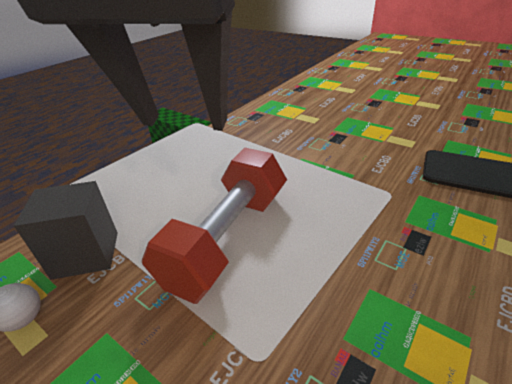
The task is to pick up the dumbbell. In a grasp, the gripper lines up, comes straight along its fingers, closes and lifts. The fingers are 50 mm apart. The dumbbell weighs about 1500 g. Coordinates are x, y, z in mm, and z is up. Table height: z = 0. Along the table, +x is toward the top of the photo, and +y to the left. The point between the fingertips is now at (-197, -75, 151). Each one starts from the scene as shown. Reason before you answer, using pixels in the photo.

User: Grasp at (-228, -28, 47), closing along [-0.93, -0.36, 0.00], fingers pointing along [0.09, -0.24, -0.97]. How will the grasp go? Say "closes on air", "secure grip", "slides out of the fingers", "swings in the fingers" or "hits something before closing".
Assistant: Open fingertips: (144, 231) and (150, 270)
Their height above the table: 47 mm
Way in: clear.
The fingers overlap it by 12 mm from their tips.
They meet a corner or a slope.
That's too steep for friction to hold.
Answer: slides out of the fingers

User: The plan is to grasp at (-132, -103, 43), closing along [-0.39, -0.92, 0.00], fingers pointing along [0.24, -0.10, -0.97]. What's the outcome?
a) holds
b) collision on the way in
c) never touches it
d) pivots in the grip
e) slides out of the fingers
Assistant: Open fingertips: (218, 181) and (258, 190)
Their height above the table: 43 mm
Way in: clear.
The fingers overlap it by 3 mm from their tips.
They meet a corner or a slope.
That's too steep for friction to hold.
Answer: e
